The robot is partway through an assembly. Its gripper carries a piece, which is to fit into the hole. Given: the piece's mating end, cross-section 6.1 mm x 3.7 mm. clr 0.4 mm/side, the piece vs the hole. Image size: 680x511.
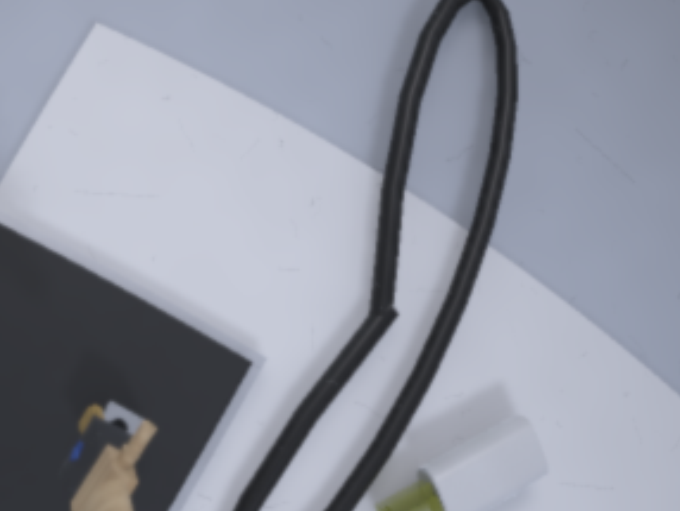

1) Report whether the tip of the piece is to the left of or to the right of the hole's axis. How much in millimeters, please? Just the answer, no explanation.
5 mm left
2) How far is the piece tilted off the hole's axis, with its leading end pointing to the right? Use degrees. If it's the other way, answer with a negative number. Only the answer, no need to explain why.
-4
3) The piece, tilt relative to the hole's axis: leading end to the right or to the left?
left
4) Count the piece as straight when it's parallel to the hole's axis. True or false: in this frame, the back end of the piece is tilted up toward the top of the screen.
False
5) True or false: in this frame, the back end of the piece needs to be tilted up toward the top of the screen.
True
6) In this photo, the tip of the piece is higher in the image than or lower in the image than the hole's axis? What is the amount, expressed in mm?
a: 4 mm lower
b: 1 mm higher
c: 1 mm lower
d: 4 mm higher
d
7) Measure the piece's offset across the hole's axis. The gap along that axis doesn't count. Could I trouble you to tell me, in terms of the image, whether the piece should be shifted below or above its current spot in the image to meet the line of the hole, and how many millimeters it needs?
Below, 4 mm
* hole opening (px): [115, 433]
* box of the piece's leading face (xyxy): [79, 405, 103, 431]
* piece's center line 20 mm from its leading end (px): [97, 455]
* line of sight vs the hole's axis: 3°
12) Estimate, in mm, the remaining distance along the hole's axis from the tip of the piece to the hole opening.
Unclear from nearly end-on: roughly 6 to 25 mm. A side view would help.
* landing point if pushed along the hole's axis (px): [93, 415]
